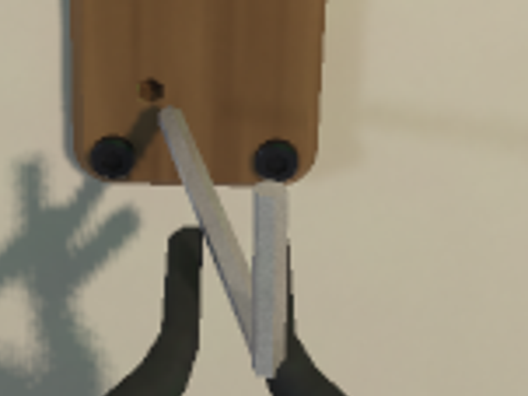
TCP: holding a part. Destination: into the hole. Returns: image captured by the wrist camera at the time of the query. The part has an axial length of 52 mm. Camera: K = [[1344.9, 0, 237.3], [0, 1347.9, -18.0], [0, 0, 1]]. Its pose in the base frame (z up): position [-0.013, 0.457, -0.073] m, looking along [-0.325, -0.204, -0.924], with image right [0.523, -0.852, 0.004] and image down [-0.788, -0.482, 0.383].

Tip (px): x=169, y=116
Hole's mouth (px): x=150, y=92
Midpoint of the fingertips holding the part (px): x=228, y=237
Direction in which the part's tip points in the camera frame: [-0.23, -0.35, 0.91]
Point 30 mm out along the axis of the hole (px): x=134, y=218
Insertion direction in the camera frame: [0.00, -0.38, 0.92]
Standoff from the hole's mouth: 4.7 mm
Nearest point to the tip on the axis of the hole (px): x=148, y=109
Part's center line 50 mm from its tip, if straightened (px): x=146, y=373
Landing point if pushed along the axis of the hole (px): x=171, y=98
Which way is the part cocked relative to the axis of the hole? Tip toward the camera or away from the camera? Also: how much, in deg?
Away, 3°
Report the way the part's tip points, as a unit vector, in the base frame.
[-0.14, 0.18, -0.97]
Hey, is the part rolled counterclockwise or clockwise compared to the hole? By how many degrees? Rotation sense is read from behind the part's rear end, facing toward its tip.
Hard to tell from this view: probably between 17° clockwise and 20° counterclockwise. A closer look or another angle would help.
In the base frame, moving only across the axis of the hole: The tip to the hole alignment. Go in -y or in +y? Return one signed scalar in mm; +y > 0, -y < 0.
2.8
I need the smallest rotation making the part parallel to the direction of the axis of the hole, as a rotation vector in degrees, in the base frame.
[-10, -8, 0]
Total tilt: 13°
